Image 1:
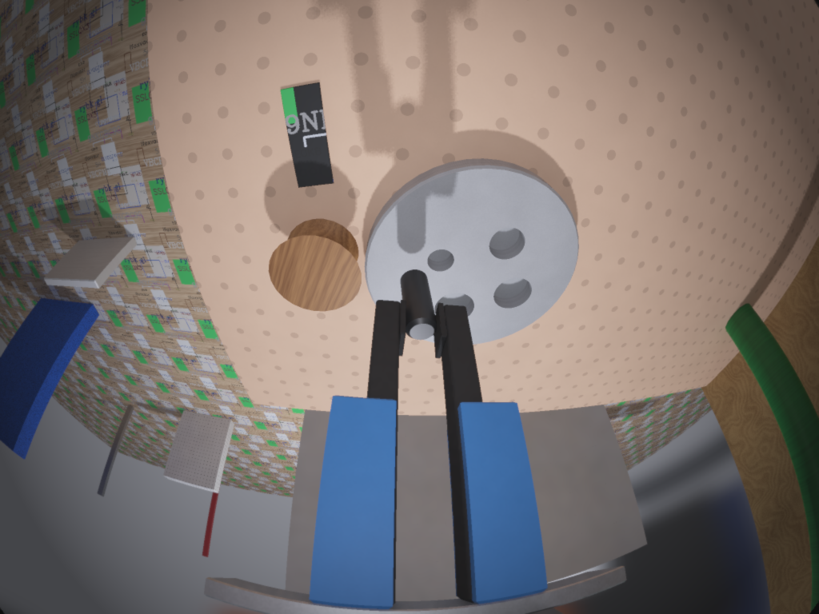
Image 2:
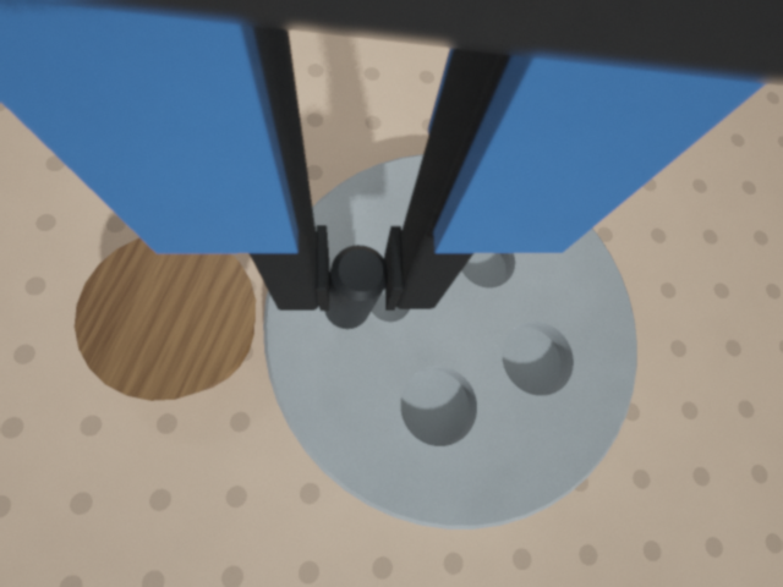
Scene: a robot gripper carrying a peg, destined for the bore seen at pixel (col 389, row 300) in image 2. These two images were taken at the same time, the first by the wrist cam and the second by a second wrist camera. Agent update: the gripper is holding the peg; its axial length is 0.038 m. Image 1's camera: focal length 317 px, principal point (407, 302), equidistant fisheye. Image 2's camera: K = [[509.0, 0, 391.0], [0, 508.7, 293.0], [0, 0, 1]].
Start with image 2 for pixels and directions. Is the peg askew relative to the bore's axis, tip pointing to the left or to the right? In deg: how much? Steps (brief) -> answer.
Tip at (346, 307)
30 mm back along its center line: (357, 279)
If it were straight, that would be at (351, 279)
The difference has a component of 6.0 px to the right
At about 3.91 px/mm, that's 6.0 / 3.91 = 1.5 mm
Its tail end leans asin(1.5 / 30) = 3° that way, so its tip points to the left
Answer: 3° left
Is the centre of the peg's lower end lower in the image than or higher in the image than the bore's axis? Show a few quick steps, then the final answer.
Tip at (346, 307), bore at (389, 300)
Gap along the axis ≈ 10.7 mm
Pushed straight in, it lands at (345, 315)
Its miss has a component of 16.3 px toward the bottom of the picture
Scale that way ≈ 2.89 px/mm
Offset = 16.3 / 2.89 = 5.6 mm
Answer: Lower
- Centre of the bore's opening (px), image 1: (440, 260)
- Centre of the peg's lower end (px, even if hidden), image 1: (413, 278)
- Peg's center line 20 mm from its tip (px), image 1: (417, 304)
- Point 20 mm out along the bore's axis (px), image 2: (397, 283)
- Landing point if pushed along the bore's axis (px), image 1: (412, 266)
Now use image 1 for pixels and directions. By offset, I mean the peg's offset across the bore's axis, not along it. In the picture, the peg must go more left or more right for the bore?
More right
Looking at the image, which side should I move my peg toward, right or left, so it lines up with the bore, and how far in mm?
Right, 15.9 mm
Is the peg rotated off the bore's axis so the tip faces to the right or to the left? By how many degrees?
3° left
